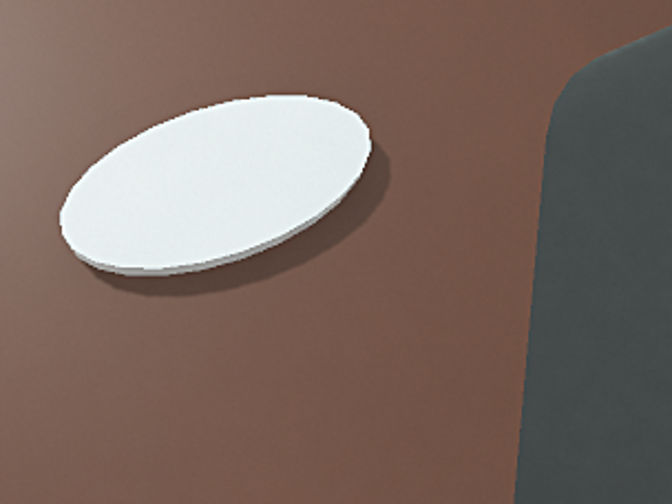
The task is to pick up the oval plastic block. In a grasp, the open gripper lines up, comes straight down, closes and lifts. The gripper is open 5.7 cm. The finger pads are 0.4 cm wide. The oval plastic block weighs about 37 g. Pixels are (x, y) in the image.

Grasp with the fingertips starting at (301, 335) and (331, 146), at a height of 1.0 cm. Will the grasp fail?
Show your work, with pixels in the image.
Way in: a finger hits the oval plastic block at (326, 142).
Answer: Yes
